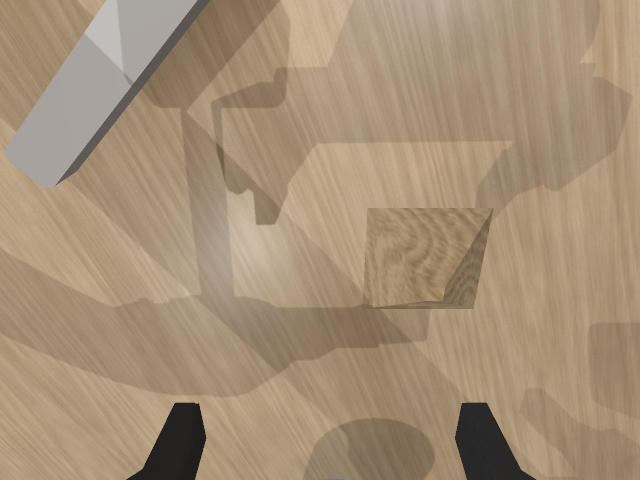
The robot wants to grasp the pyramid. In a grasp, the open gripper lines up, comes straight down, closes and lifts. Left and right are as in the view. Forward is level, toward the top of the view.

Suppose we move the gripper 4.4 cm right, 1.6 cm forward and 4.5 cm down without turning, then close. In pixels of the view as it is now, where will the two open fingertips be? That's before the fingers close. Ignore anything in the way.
(337, 299) and (546, 298)

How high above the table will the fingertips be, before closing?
3.0 cm

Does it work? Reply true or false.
false

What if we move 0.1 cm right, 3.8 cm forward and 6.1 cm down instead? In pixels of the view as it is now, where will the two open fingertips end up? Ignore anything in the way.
(232, 230) and (434, 228)

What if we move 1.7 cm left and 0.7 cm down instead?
(158, 401) and (401, 401)

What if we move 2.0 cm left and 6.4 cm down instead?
(194, 301) and (375, 300)

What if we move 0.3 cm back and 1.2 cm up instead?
(194, 462) and (467, 462)

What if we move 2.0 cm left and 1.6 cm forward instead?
(130, 385) and (398, 385)

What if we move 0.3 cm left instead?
(194, 420) and (449, 420)

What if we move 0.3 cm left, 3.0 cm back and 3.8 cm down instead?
(227, 393) and (416, 393)

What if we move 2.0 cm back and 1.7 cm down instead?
(220, 419) and (438, 420)
